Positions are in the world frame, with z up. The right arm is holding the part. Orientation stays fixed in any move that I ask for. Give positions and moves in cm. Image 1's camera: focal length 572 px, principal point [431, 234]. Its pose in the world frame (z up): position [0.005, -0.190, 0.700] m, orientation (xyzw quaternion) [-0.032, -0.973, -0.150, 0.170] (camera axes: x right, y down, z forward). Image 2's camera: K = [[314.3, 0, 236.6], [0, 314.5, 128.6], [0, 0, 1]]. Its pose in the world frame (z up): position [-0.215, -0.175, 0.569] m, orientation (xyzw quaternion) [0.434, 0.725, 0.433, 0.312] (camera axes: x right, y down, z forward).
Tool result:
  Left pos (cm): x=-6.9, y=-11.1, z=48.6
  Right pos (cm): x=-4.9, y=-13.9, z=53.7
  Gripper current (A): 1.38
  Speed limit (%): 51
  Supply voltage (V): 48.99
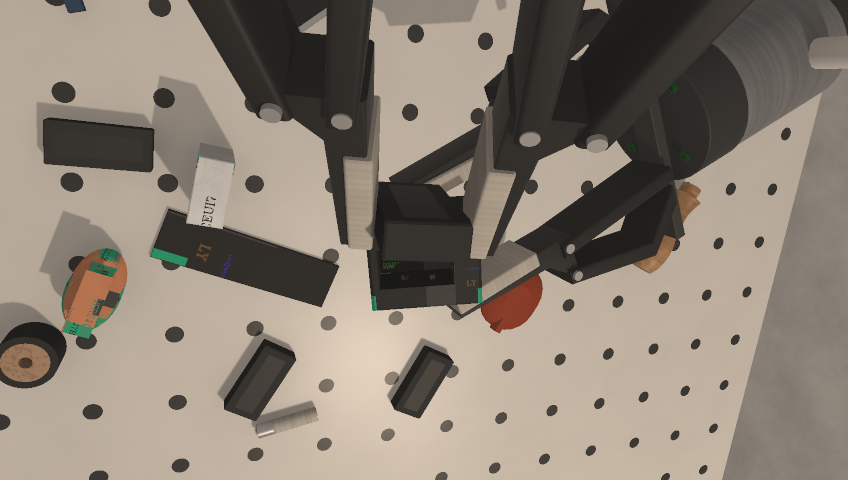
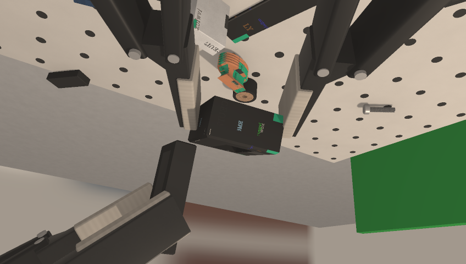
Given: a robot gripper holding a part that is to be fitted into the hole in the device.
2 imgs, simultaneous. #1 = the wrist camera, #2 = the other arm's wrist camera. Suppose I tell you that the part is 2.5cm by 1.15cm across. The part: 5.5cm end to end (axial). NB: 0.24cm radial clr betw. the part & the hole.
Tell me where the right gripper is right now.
x=-4.9, y=-13.9, z=53.7
